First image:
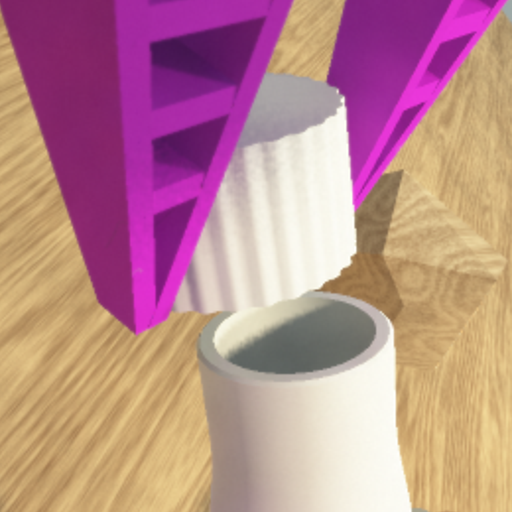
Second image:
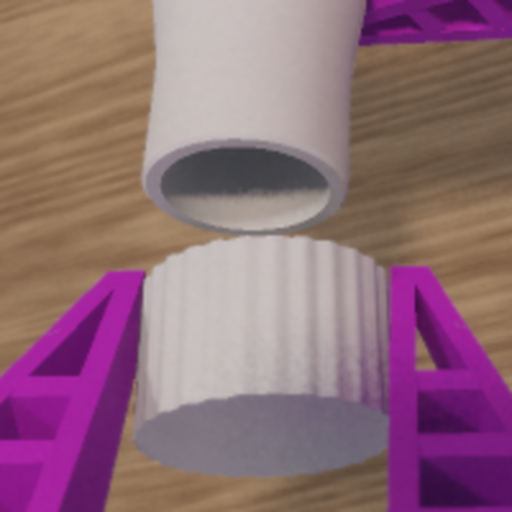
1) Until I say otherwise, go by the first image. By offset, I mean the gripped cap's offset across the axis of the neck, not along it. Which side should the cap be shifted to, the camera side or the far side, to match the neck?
The camera side, 2.2 mm.
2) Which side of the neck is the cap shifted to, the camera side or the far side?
The far side, 2.2 mm.
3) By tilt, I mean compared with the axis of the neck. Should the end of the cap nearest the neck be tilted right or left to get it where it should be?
left
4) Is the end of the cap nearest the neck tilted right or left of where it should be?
right
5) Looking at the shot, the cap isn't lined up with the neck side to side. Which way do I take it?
Right
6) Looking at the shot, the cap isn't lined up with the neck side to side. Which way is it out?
Left
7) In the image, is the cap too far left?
Yes
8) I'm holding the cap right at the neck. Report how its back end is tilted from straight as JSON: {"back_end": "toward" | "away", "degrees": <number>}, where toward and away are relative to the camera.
{"back_end": "toward", "degrees": 2}
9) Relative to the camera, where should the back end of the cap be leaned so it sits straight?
Away from the camera
